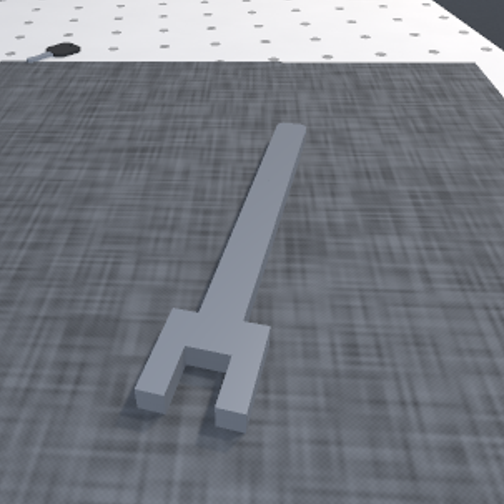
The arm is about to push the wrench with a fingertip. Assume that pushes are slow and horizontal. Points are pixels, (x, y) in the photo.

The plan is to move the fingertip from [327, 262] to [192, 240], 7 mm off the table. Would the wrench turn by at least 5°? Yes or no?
Yes
